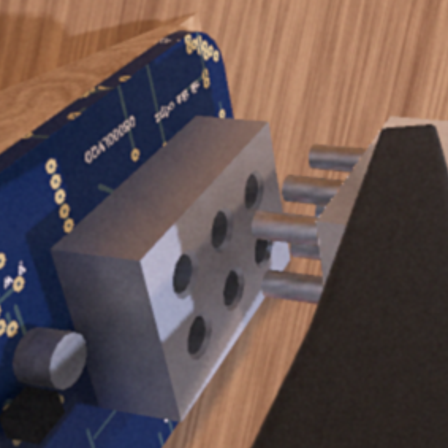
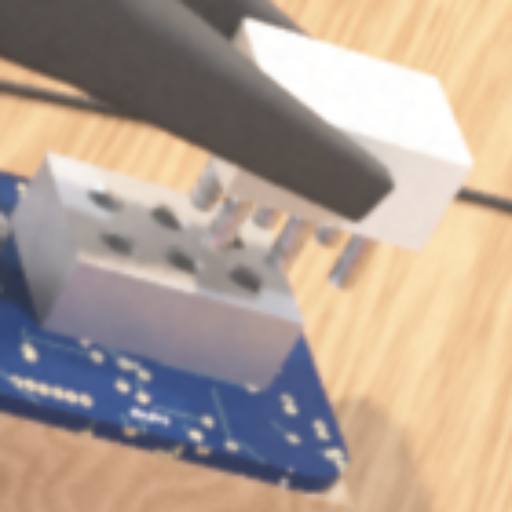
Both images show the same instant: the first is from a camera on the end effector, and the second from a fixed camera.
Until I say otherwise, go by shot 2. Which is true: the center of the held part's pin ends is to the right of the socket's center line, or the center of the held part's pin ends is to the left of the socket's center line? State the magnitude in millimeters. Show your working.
Leading end at (269, 243), socket at (175, 238)
Gap along the axis ≈ 4.7 mm
Pushed straight in, it lands at (257, 264)
Its miss has a component of 83.9 px to the right
Scale that way ≈ 5.99 px/mm
Offset = 83.9 / 5.99 = 14.0 mm
Final answer: 14.0 mm right
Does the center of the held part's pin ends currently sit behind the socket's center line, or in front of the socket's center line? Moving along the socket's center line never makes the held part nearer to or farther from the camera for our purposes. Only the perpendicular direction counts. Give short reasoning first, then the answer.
Shot 2: leading end at (269, 243), socket at (175, 238)
Shot 1: leading end at (291, 216), socket at (228, 259)
Let g be the gap along the axis, d the offset away from shot 2's camera, and s the offset to the right in shot 2
s ≈ 14.0 mm
In shot 2 it looks 7.2 mm out along the axis: 0.88 g + 0.47 d - 0.01 s = 7.2
In shot 1 it looks -9.0 mm across the axis (down is positive): -0.98 d - 0.18 s = -9.0
Solving: g = 4.8 mm, d = 6.6 mm
Final answer: Behind
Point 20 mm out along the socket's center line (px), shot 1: (340, 273)
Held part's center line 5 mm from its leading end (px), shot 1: (317, 219)
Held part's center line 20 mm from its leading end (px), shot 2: (323, 150)
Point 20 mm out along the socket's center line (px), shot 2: (229, 144)
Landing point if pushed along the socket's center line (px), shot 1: (267, 214)
